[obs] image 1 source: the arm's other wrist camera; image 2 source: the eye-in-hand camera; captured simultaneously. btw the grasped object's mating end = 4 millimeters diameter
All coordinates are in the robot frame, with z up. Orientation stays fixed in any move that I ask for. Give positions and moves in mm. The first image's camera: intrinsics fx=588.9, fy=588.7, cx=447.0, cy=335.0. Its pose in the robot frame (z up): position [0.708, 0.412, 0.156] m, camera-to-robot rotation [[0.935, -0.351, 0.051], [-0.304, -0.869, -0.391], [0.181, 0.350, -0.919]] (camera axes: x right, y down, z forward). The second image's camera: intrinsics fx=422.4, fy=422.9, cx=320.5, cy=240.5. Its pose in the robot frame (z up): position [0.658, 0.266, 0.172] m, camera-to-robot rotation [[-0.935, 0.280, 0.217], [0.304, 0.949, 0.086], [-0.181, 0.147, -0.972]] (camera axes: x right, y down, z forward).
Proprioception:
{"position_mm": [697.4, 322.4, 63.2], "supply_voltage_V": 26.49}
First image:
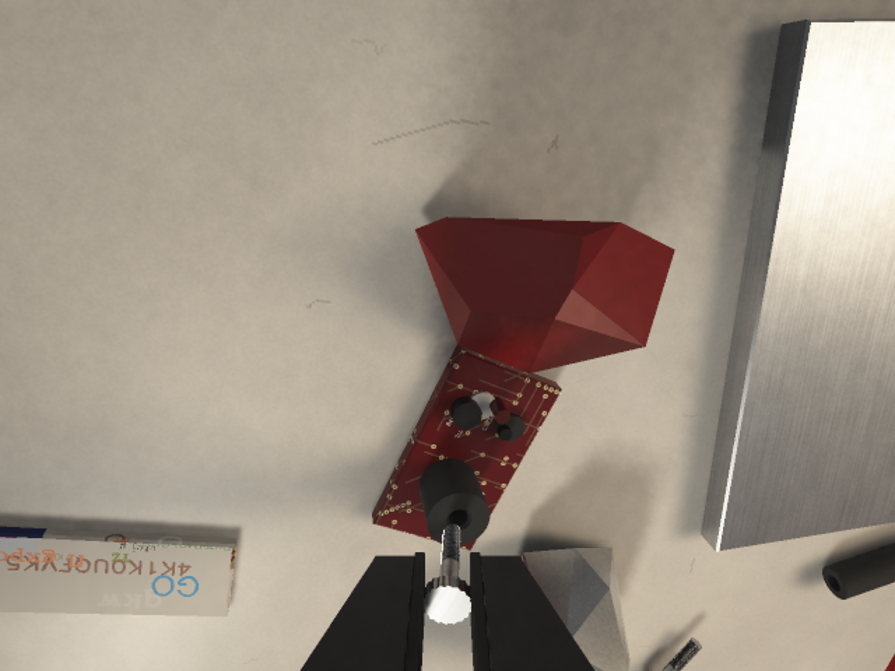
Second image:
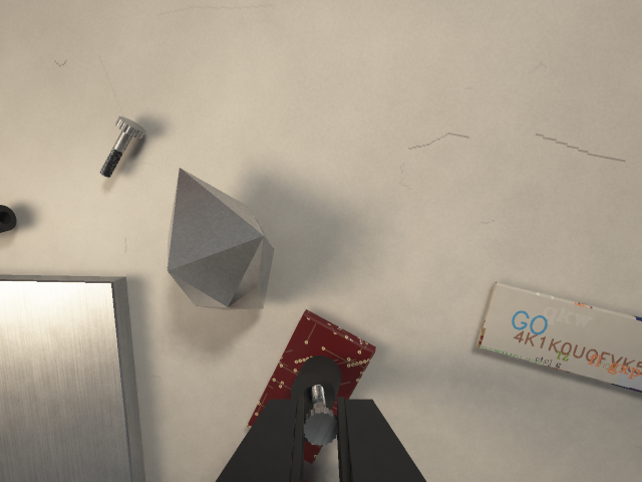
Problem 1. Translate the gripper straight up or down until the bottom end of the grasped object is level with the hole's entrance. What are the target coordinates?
[697.4, 322.4, 62.7]
